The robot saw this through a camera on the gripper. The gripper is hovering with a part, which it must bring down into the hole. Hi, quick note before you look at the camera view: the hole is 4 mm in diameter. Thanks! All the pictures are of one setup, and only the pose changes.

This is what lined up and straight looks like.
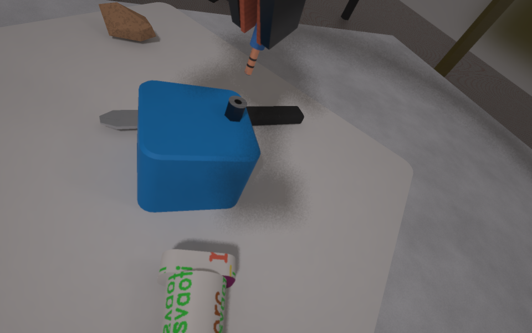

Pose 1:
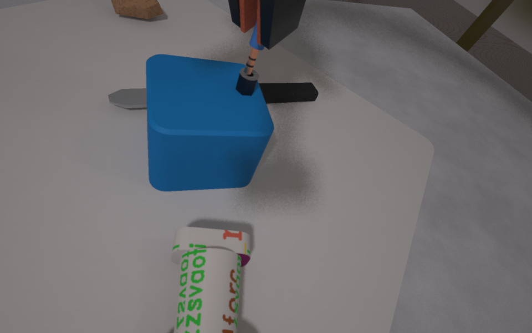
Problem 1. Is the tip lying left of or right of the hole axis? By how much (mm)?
Left, 1 mm
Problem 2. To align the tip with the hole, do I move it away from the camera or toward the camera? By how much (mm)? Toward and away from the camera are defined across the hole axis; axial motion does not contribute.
Away, 3 mm
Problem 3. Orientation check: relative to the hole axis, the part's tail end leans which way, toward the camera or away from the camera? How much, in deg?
Away, 2°

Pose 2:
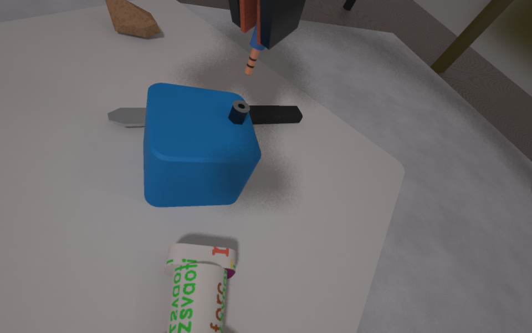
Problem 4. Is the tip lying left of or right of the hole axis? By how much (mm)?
Left, 3 mm
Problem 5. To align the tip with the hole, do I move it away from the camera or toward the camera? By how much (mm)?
Away, 6 mm
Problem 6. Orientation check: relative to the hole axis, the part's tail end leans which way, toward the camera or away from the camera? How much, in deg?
Away, 2°

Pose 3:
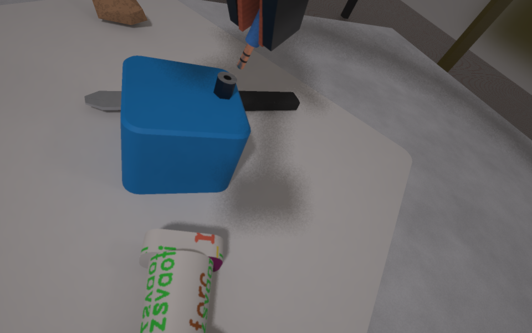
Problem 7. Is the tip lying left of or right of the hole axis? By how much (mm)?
Right, 4 mm
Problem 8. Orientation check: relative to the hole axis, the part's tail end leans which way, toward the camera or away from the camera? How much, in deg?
Toward, 4°

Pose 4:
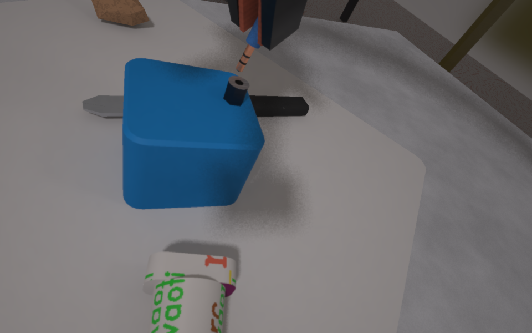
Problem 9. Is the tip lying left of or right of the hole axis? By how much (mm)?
Left, 2 mm
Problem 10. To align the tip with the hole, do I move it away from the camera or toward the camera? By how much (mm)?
Toward, 9 mm
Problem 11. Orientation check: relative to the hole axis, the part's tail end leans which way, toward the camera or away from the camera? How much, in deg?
Away, 3°

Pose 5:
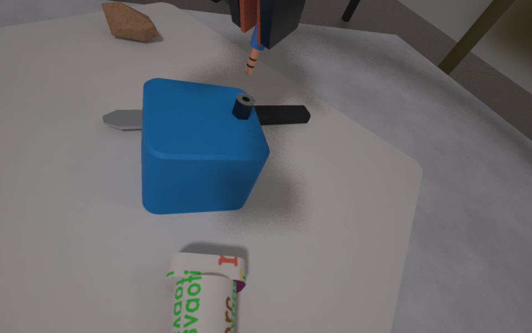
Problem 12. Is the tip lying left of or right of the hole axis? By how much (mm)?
Left, 3 mm
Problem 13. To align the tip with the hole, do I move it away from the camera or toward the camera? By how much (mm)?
Toward, 3 mm
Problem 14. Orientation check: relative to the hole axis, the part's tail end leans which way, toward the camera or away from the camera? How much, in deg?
0°

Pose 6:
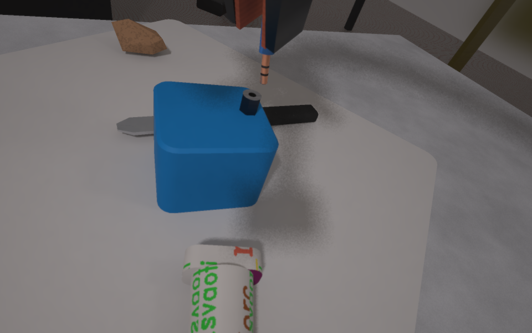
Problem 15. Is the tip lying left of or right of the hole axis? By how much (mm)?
Right, 4 mm
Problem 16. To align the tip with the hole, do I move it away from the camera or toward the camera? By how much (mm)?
Away, 7 mm
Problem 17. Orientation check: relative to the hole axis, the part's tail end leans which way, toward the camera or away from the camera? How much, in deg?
Away, 5°
